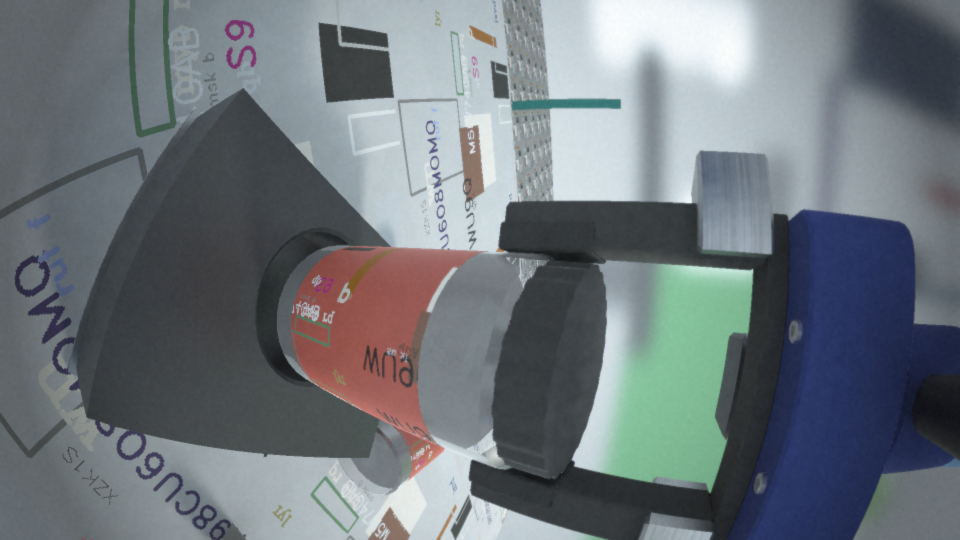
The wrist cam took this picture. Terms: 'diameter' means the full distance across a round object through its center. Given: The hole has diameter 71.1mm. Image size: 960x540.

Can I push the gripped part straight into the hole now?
Not yet. Swing the gripped part's back end 9 deg farther from the camera, pivoting on its leading end. Then guide it straight in.
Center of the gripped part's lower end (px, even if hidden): (337, 316)
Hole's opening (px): (322, 309)
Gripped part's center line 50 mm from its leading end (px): (420, 338)
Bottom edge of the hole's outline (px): (308, 382)
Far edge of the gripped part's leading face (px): (382, 326)
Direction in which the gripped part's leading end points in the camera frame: [-0.85, -0.07, 0.52]
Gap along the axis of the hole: 10 mm
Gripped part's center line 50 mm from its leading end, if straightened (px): (433, 337)
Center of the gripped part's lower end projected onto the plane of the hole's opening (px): (321, 312)
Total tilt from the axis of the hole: 10 deg
